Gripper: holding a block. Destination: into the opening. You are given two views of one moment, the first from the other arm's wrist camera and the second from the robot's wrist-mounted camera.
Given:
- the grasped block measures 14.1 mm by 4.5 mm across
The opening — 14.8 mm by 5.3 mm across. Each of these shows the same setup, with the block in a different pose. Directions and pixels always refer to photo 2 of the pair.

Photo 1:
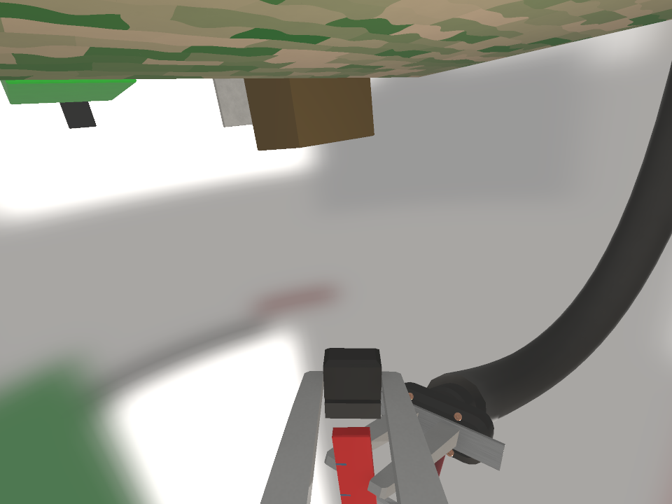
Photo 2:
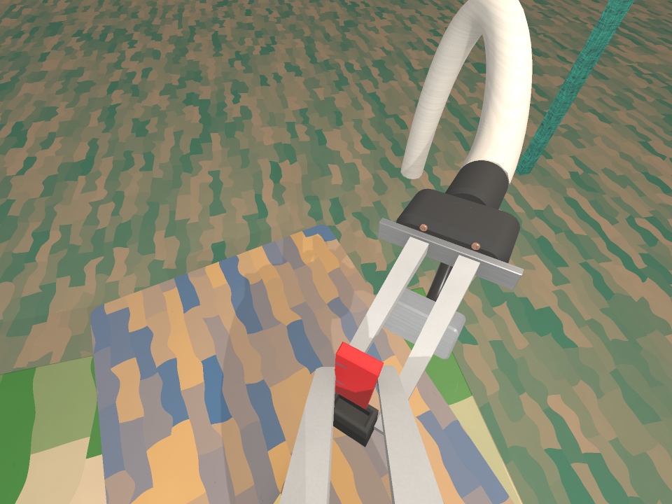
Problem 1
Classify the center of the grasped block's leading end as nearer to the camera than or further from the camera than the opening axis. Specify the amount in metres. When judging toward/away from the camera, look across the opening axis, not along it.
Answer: further, 0.0022 m

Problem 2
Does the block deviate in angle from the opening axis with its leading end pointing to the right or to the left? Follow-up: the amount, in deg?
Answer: left, 4°
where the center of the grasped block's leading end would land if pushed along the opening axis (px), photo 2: (352, 402)
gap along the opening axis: 0.0086 m

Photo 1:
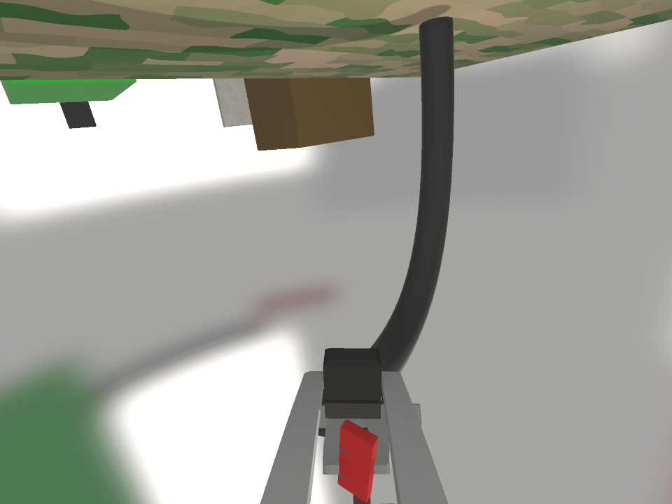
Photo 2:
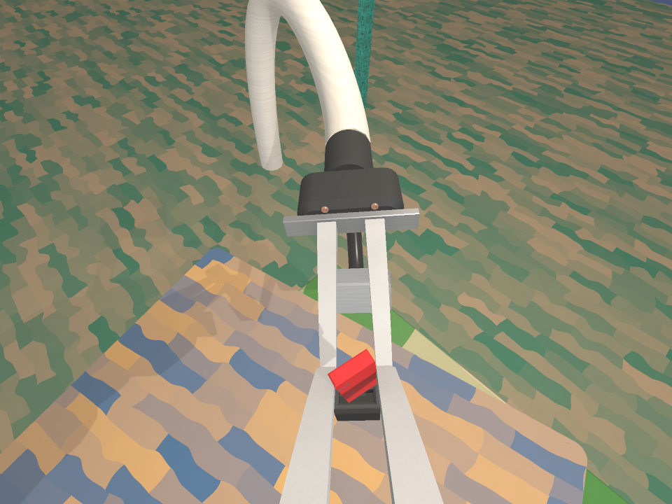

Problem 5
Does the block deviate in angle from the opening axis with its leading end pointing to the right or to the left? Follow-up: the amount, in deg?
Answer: right, 4°
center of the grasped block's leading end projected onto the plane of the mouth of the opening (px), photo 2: (361, 395)
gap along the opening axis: 0.0108 m
